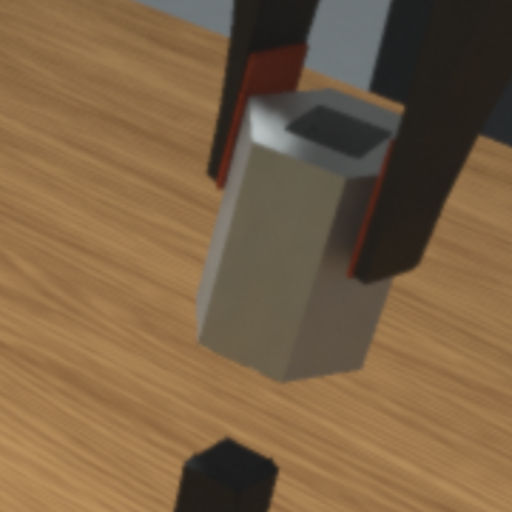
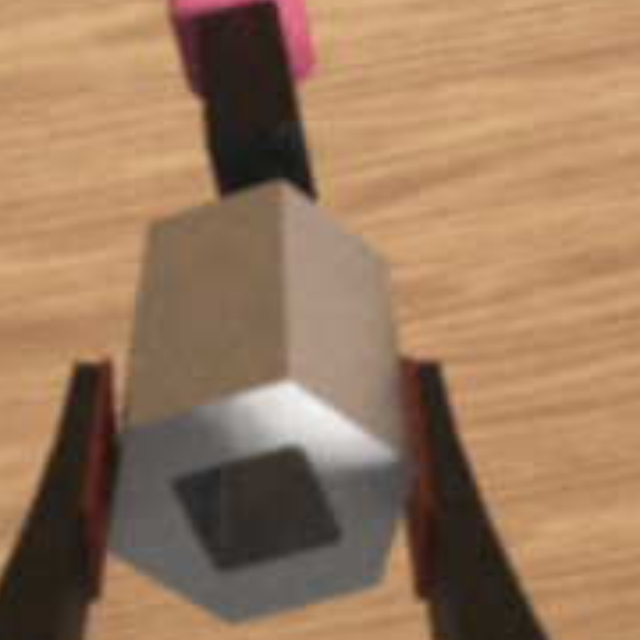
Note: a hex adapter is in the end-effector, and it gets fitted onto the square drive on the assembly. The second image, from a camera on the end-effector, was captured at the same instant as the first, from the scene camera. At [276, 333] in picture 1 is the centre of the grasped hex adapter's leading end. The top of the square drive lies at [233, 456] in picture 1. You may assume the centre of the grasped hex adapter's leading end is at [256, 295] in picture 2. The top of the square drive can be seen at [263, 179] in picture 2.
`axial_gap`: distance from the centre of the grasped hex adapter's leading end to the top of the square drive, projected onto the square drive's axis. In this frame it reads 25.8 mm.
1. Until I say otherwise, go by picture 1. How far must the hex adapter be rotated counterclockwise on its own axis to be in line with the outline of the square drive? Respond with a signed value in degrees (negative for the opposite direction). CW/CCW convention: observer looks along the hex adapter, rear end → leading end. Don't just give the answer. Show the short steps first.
Across its leading end, its midline runs from [200, 299] to [355, 368]
Matched to the square drive, that would run from [207, 295] to [349, 373]
So it's rolled about 8° counterclockwise
Answer: -8
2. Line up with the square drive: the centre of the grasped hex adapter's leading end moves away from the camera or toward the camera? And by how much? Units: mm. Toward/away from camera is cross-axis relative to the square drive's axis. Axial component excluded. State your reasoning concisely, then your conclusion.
Picture 1: leading end at [276, 333], square drive at [233, 456]
Picture 2: leading end at [256, 295], square drive at [263, 179]
Let g be the gap along the axis, d the offset away from picture 1's camera, and s the offset to the right in picture 1
s ≈ 2.3 mm
In picture 1 it looks 21.3 mm out along the axis: 0.85 g + 0.53 d = 21.3
In picture 2 it looks -2.6 mm across the axis (right is positive): 0.55 d - 0.84 s = -2.6
Solving: g = 25.8 mm, d = -1.2 mm
Answer: away, 1.2 mm
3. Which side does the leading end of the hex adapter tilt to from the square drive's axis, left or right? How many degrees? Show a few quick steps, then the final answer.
Leading end at [276, 333]
30 mm back along its center line: [326, 169]
If it were straight, that would be at [317, 164]
The difference has a component of 10.6 px right
At about 6.55 px/mm, that's 10.6 / 6.55 = 1.6 mm
Its rear end leans asin(1.6 / 30) = 3° that way, so its leading end points left
Answer: left, 3°
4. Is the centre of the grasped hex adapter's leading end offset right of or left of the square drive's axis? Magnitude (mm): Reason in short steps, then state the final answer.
Leading end at [276, 333], square drive at [233, 456]
Gap along the axis ≈ 25.8 mm
Pushed straight on, it lands at [246, 462]
Its miss has a component of 13.4 px right
Scale that way ≈ 5.76 px/mm
Offset = 13.4 / 5.76 = 2.3 mm
Answer: right, 2.3 mm
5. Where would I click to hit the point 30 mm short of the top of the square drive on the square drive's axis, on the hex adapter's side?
[268, 305]
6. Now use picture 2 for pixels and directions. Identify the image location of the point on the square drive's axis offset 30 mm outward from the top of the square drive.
[282, 310]
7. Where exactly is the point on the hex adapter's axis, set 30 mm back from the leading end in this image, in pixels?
[257, 466]
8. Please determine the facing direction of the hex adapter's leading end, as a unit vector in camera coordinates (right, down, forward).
[0.00, -0.56, 0.83]
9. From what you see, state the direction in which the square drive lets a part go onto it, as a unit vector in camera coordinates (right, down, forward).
[-0.06, -0.55, 0.84]
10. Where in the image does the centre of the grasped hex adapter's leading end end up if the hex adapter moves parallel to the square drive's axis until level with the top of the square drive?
[243, 183]
